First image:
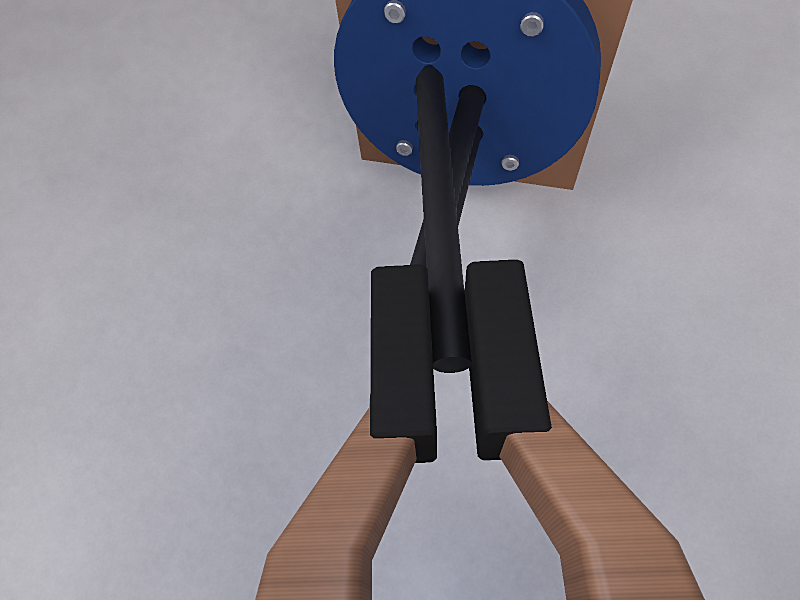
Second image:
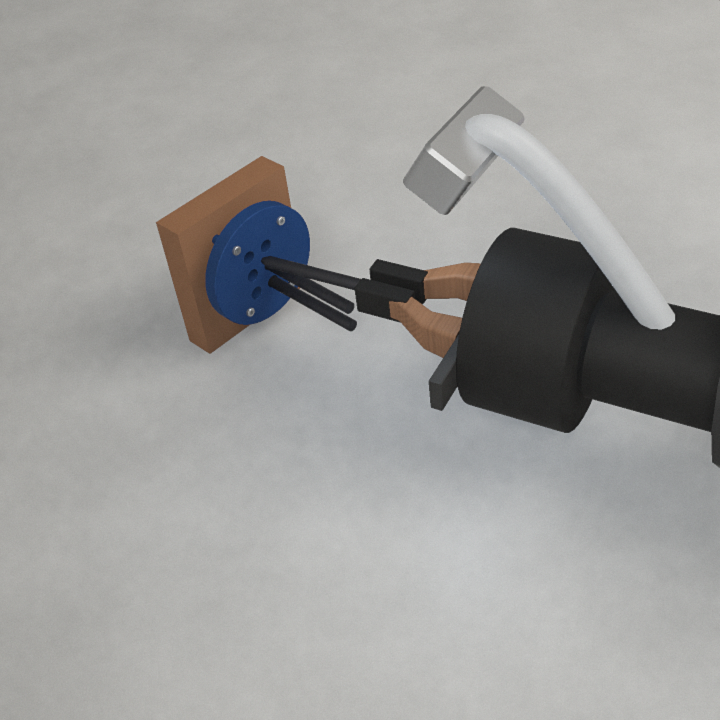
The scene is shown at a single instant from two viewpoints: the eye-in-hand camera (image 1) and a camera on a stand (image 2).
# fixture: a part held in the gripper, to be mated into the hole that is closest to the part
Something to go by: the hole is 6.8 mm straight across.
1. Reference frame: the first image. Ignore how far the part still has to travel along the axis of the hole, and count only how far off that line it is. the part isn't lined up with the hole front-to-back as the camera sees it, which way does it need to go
back, away from the camera
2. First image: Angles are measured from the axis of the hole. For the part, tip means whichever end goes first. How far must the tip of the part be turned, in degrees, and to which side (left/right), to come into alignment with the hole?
15 degrees, right
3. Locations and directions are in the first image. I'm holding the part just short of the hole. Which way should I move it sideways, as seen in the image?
Left.
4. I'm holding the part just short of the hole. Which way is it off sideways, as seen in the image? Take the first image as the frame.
Right.
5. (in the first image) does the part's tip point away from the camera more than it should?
yes
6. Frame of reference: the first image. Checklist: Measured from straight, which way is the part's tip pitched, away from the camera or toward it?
The tip is pitched 5° away from the camera.
